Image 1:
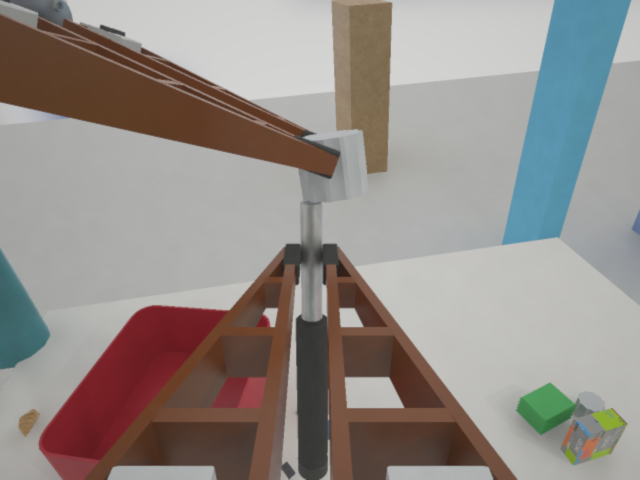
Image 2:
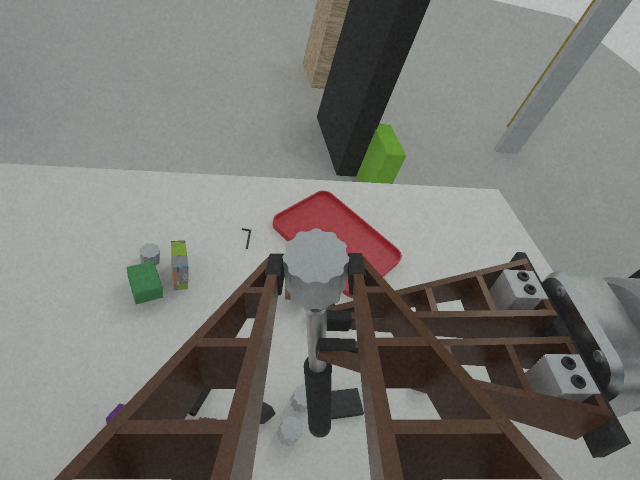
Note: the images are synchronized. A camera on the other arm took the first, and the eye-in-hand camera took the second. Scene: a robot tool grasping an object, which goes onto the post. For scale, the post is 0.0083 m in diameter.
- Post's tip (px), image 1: [311, 199]
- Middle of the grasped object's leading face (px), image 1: [335, 193]
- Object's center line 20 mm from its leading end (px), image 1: [328, 137]
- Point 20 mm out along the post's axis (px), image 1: [310, 144]
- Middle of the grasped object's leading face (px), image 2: [315, 283]
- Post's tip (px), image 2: [315, 305]
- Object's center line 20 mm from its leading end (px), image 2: [316, 256]
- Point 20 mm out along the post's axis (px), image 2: [314, 273]
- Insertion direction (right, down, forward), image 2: [0.01, 0.69, 0.72]
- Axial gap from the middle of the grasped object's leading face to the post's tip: 2.4 mm
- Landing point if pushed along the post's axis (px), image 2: [315, 287]
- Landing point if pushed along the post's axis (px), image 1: [335, 200]
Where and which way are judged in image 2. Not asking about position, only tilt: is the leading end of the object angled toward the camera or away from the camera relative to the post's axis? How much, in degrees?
Away, 8.1°
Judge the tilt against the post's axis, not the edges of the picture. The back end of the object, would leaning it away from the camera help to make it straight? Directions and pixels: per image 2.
Yes
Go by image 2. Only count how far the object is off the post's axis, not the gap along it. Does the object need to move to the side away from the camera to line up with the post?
No
